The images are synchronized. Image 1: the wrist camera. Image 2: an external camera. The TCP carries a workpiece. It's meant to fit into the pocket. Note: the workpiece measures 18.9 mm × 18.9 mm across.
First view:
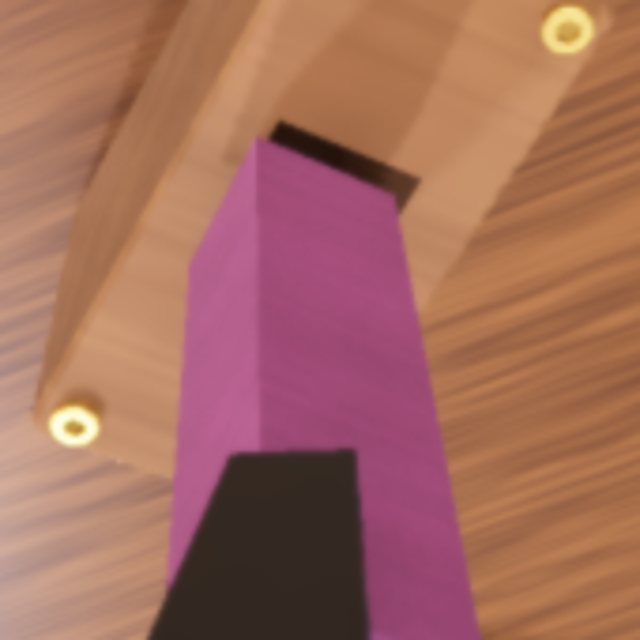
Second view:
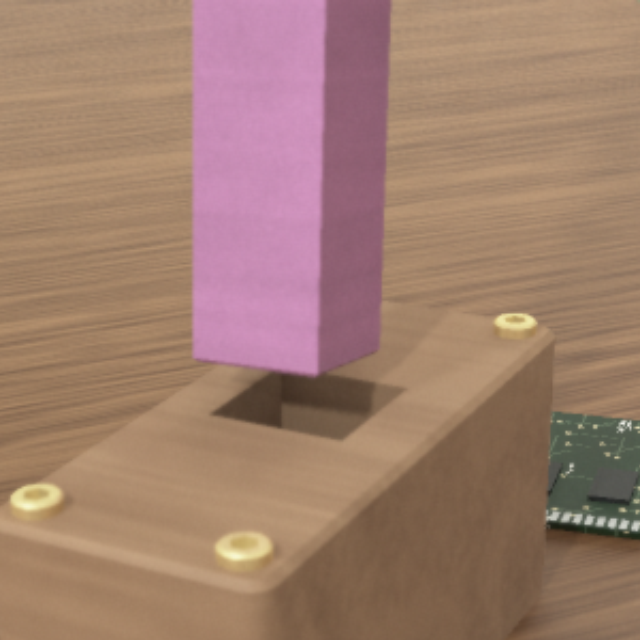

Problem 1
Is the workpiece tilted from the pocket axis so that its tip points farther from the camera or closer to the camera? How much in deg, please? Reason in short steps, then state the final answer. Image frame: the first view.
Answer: Tip at (291, 227)
30 mm back along its center line: (299, 361)
If it were straight, that would be at (290, 399)
The difference has a component of 34.8 px closer to the camera
At about 7.39 px/mm, that's 34.8 / 7.39 = 4.7 mm
Its back end leans asin(4.7 / 30) = 9° that way, so its tip points farther from the camera
Final answer: farther, 9°
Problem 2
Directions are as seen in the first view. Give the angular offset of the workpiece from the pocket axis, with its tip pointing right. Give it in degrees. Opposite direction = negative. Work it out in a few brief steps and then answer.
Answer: Tip at (291, 227)
30 mm back along its center line: (299, 361)
If it were straight, that would be at (290, 399)
The difference has a component of 8.7 px right
At about 9.42 px/mm, that's 8.7 / 9.42 = 0.9 mm
Its back end leans asin(0.9 / 30) = 2° that way, so its tip points left
Final answer: -2
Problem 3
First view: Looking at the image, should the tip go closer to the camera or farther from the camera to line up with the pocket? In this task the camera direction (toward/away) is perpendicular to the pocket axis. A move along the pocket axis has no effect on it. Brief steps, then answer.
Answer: The first view: tip at (291, 227), pocket at (315, 209)
The second view: tip at (287, 357), pocket at (309, 401)
Let g be the gap along the axis, d the offset away from the first view's camera, and s the offset to the right in the first view
s ≈ -3.0 mm
In the first view it looks 2.1 mm out along the axis: 0.59 g + 0.81 d + 0.01 s = 2.1
In the second view it looks 6.1 mm out along the axis: 0.92 g - 0.38 d - 0.01 s = 6.1
Solving: g = 5.9 mm, d = -1.7 mm
Final answer: farther
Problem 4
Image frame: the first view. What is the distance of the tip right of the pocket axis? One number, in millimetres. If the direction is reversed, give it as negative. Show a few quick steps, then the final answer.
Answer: Tip at (291, 227), pocket at (315, 209)
Gap along the axis ≈ 5.9 mm
Pushed straight in, it lands at (291, 199)
Its miss has a component of 23.3 px left
Scale that way ≈ 7.85 px/mm
Offset = 23.3 / 7.85 = 3.0 mm
Final answer: -3.0
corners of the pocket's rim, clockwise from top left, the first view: (279, 119), (422, 179), (349, 295), (208, 240)
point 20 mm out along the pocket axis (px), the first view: (316, 312)
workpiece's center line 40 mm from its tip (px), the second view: (292, 56)
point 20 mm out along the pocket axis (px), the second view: (307, 261)
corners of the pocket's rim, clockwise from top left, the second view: (208, 414), (280, 365), (407, 388), (341, 441)
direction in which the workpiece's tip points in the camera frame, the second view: [-0.01, 0.95, 0.30]
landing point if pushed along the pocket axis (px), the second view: (288, 396)
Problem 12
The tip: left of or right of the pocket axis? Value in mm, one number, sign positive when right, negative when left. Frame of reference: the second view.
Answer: -2.9
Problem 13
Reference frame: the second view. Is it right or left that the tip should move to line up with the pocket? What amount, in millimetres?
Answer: right, 2.9 mm
